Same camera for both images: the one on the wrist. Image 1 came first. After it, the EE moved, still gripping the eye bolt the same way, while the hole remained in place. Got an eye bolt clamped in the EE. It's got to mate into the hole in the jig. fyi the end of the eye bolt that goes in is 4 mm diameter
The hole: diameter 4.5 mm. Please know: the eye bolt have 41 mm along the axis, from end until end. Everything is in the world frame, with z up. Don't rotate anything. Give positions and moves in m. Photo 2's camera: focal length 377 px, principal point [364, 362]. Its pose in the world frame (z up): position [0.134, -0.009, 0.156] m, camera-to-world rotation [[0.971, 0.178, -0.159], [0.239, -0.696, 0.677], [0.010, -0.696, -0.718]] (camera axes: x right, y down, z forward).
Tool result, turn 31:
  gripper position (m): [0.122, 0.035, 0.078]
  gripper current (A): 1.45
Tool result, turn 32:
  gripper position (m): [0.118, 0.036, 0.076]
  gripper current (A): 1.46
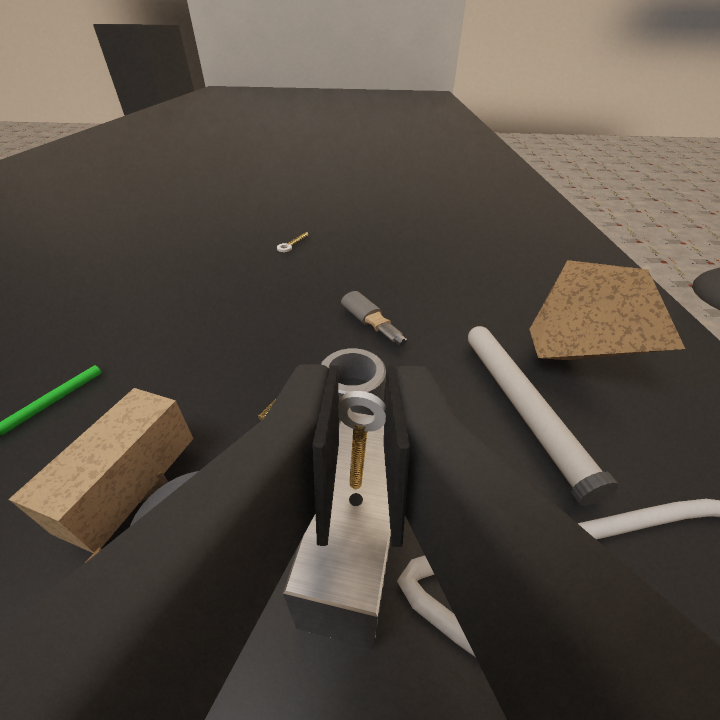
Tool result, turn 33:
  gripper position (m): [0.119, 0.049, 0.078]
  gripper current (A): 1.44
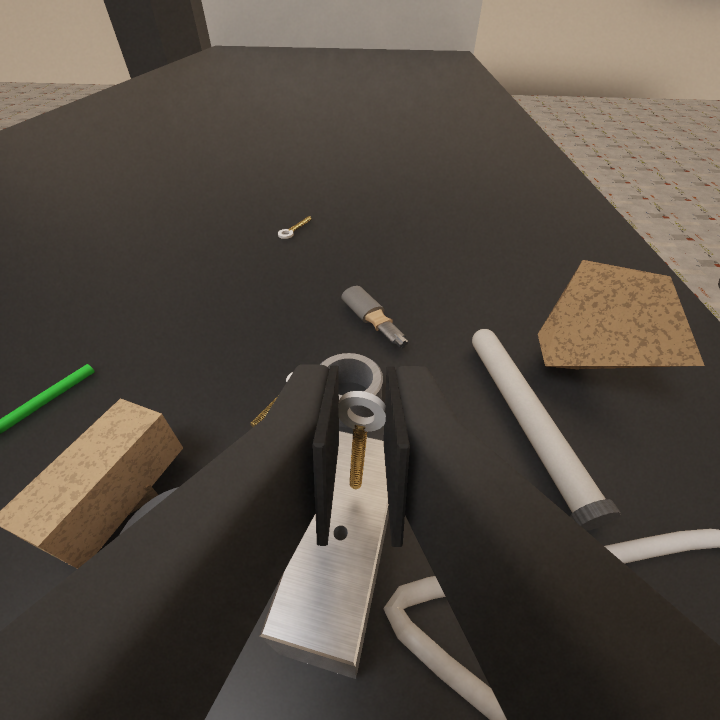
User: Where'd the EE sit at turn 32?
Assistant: [0.118, 0.036, 0.076]
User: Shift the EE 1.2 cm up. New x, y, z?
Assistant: [0.119, 0.049, 0.090]
